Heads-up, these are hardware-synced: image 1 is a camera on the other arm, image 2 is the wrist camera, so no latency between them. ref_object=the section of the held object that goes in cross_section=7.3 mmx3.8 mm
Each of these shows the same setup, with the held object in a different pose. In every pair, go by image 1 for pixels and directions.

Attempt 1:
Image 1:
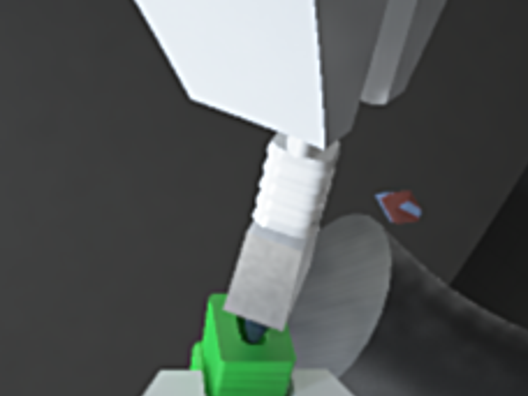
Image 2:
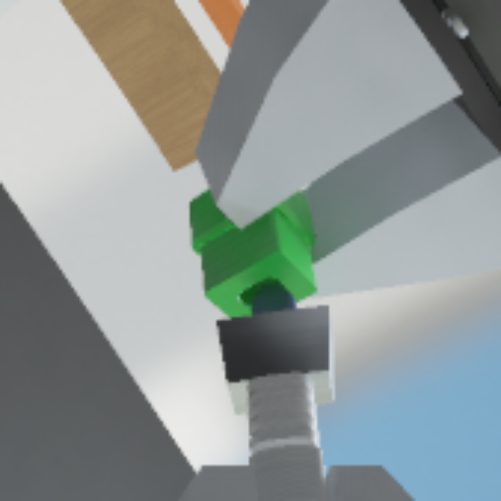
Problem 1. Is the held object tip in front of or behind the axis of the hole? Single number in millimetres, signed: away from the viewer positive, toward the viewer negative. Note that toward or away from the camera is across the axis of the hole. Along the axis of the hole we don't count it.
-2.1

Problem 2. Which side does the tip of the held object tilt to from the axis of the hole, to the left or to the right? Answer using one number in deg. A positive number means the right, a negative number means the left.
-3

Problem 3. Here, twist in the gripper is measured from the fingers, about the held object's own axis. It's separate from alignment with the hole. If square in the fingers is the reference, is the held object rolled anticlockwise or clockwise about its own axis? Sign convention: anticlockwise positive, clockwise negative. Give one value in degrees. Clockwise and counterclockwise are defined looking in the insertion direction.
16

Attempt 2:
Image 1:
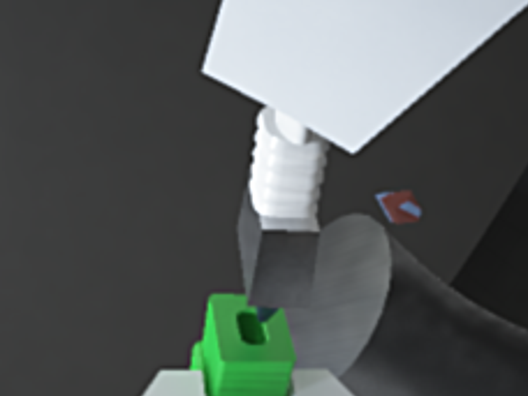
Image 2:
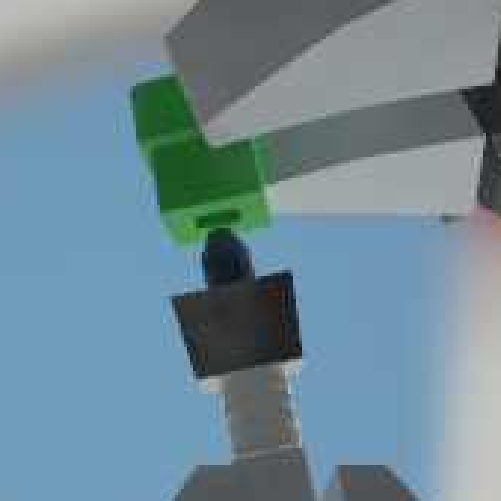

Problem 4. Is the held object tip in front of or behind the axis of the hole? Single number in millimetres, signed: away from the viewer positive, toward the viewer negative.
0.4

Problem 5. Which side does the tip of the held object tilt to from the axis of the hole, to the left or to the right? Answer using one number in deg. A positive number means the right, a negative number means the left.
1

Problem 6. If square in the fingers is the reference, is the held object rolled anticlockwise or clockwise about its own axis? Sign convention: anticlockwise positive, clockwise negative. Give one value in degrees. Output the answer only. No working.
13

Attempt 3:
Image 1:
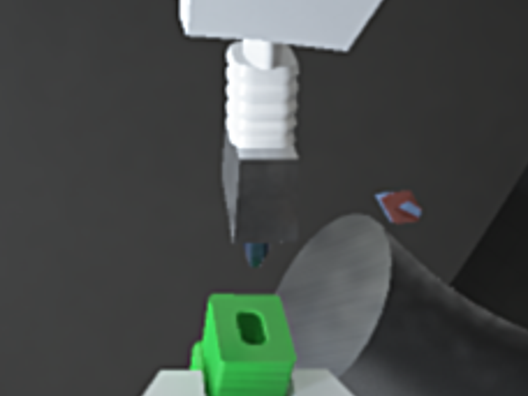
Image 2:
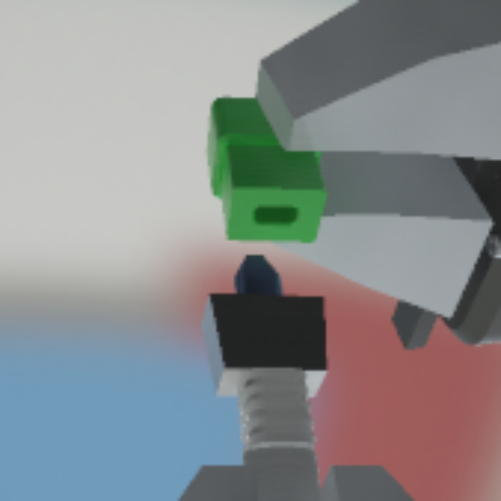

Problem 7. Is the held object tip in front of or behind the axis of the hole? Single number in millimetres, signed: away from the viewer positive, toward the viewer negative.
4.4

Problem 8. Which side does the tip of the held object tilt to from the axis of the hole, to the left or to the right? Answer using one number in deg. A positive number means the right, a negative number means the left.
5
